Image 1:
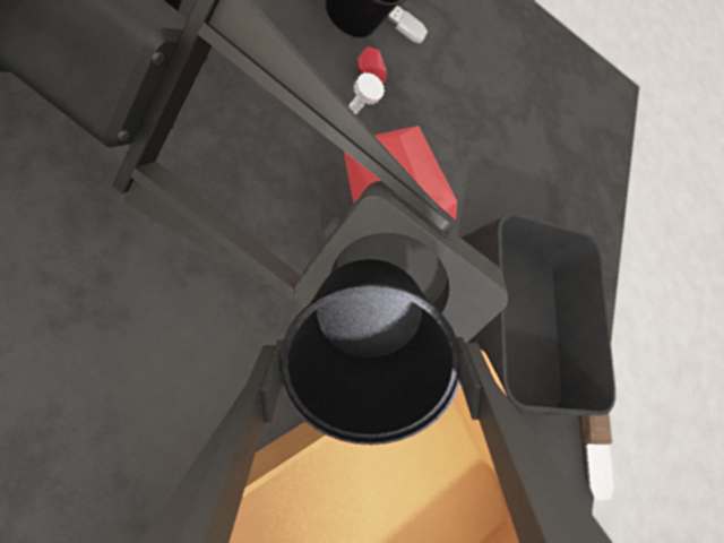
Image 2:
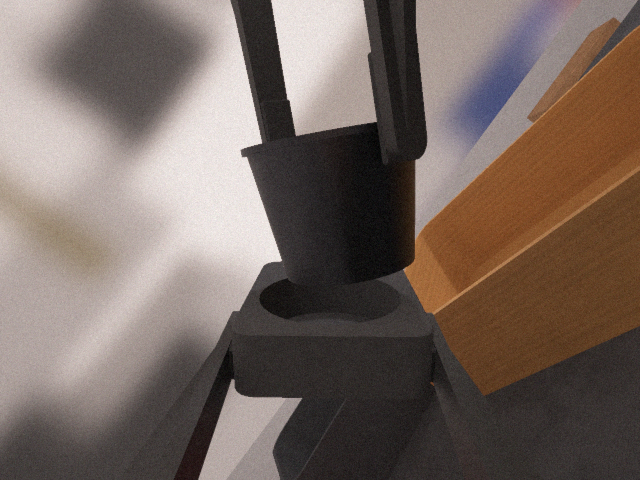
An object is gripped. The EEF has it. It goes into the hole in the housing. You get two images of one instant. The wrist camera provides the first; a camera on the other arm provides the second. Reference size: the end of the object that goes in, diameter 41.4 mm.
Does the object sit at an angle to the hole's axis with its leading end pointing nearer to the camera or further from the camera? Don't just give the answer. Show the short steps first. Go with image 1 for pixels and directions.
If it were straight, the object would be seen about 33° from end-on
It's seen about 26° from end-on
Its rear end leans 33 - 26 = 7° nearer to the camera, so its leading end points further from the camera
=> Further
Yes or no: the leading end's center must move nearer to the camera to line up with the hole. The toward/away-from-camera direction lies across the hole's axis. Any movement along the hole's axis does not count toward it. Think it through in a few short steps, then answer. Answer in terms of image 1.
Image 1: leading end at [369, 310], hole at [388, 288]
Image 2: leading end at [350, 264], hole at [329, 294]
Let g be the gap along the axis, d the offset away from image 1's camera, and s the offset to the right in image 1
s ≈ -5.3 mm
In image 1 it looks 9.7 mm out along the axis: 0.49 g + 0.87 d + 0.02 s = 9.7
In image 2 it looks 9.7 mm out along the axis: 0.93 g + 0.16 d + 0.32 s = 9.7
Solving: g = 11.4 mm, d = 4.8 mm
=> Yes
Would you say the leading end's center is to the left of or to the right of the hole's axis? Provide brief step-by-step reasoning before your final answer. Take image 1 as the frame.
Leading end at [369, 310], hole at [388, 288]
Gap along the axis ≈ 11.5 mm
Pushed straight in, it lands at [373, 295]
Its miss has a component of 13.5 px to the left
Scale that way ≈ 2.53 px/mm
Offset = 13.5 / 2.53 = 5.3 mm
=> Left
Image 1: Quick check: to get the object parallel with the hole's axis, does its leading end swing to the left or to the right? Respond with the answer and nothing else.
Right
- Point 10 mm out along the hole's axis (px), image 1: [386, 301]
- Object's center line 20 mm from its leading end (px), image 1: [369, 336]
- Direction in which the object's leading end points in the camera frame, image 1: [0.01, -0.36, 0.93]
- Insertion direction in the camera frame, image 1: [0.14, -0.45, 0.88]
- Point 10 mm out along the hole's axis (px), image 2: [329, 266]
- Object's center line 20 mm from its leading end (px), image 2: [340, 204]
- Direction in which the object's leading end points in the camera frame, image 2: [0.17, 0.97, 0.19]
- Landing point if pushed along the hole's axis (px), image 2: [349, 297]
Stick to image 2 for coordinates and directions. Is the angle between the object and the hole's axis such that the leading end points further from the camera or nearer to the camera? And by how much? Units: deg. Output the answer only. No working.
2° nearer
